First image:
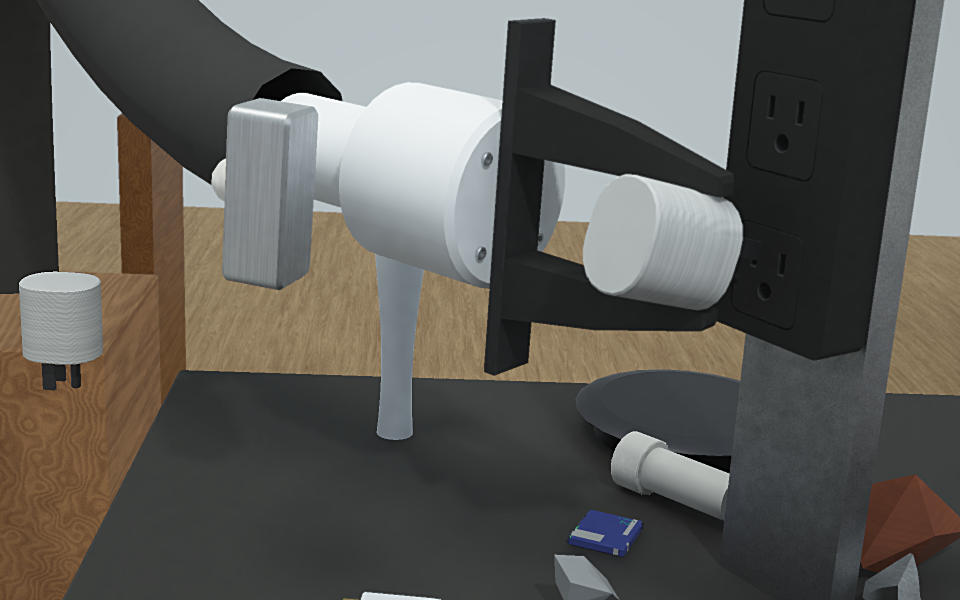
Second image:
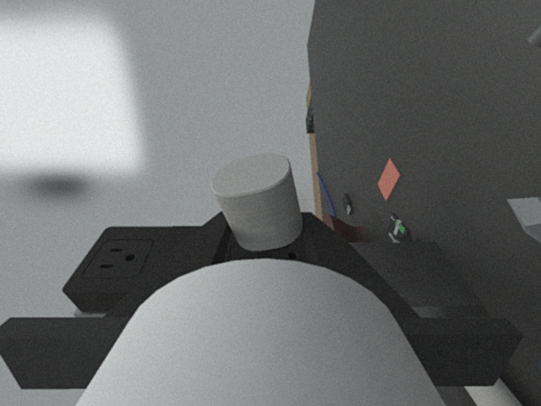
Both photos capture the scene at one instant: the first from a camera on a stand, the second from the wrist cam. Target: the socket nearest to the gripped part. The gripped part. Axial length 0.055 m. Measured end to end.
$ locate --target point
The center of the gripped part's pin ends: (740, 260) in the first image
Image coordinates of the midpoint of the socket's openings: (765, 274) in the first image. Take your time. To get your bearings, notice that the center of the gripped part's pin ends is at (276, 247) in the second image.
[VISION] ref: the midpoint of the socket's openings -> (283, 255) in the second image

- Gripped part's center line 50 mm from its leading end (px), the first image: (629, 236)
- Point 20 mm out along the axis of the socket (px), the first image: (722, 281)
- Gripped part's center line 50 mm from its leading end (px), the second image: (252, 180)
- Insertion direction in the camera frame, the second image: [-0.03, 0.78, 0.62]
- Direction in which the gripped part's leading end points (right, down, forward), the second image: [0.23, 0.74, 0.64]
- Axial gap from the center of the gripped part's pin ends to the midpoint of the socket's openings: 10 mm
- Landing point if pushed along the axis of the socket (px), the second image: (275, 258)
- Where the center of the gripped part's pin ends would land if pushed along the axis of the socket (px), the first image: (762, 257)
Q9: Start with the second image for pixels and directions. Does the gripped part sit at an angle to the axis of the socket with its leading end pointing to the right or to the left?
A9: Right
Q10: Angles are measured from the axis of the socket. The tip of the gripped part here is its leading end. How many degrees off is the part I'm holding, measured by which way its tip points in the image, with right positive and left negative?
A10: 15°
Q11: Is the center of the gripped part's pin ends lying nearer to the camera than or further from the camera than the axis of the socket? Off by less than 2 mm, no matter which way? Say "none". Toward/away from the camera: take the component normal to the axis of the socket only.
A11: Nearer
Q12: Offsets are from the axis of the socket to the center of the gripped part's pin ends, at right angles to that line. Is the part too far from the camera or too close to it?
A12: Too close to the camera, by 3 mm.
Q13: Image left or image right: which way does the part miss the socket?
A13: Image left
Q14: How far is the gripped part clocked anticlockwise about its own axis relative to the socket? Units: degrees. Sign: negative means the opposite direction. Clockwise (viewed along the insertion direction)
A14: -1
